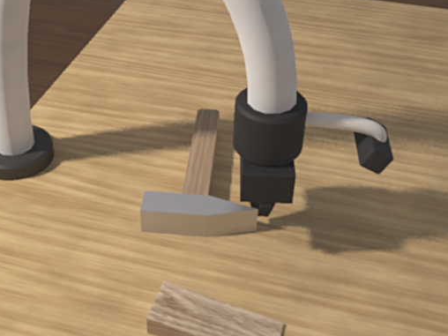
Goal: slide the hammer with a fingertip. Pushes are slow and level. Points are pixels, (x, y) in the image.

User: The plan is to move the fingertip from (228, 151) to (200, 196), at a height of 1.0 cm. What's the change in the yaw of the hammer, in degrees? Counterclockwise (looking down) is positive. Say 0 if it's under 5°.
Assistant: 22
